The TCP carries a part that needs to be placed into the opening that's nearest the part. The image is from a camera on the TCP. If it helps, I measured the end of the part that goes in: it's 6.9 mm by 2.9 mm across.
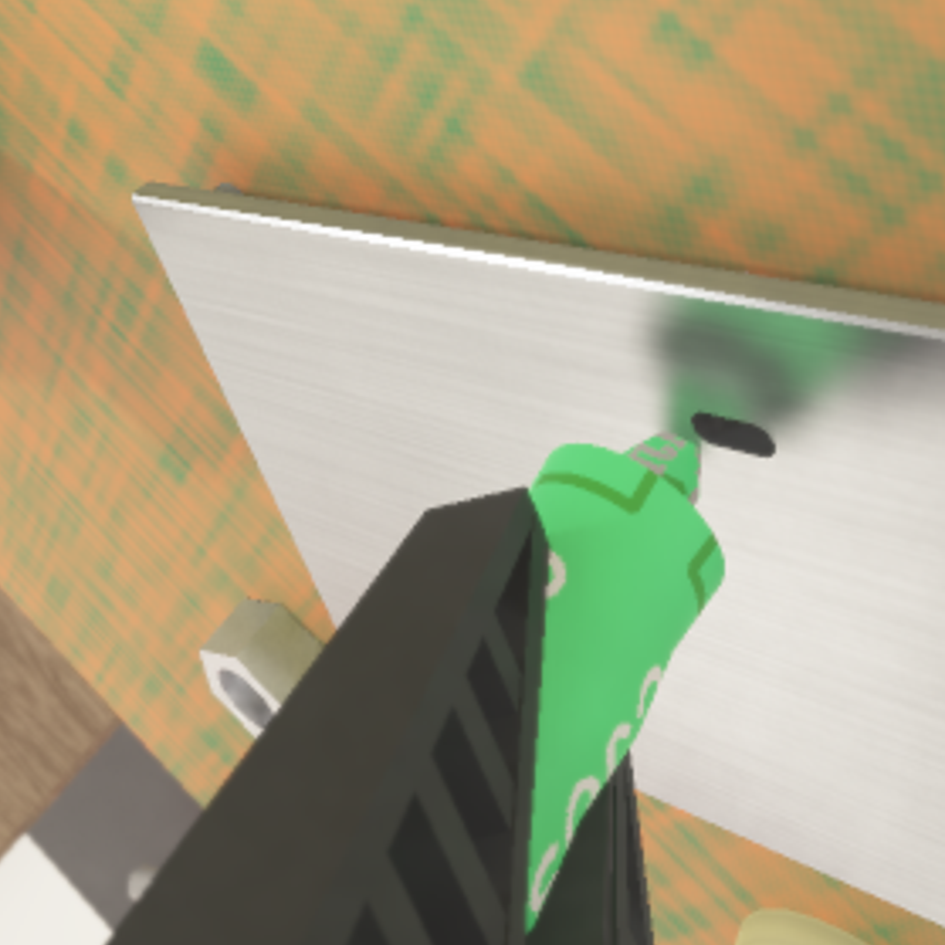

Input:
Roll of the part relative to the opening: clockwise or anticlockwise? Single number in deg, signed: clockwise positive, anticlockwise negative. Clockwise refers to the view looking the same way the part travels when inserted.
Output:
13
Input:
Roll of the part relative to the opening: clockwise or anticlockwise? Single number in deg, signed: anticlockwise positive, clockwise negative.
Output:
-13
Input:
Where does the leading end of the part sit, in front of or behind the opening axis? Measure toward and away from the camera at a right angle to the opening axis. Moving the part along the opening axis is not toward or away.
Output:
Behind
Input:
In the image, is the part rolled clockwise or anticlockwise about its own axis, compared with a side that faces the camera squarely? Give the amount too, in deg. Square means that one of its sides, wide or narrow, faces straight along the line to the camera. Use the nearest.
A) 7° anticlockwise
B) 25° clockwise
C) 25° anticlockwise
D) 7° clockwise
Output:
C
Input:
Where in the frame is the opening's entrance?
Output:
(732,434)
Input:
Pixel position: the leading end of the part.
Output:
(680,444)
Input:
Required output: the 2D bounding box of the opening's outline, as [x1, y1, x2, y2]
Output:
[691, 412, 775, 457]
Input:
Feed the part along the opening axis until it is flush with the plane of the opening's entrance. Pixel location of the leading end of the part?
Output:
(680,442)
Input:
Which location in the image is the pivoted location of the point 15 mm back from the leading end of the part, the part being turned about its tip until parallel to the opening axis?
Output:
(575,607)
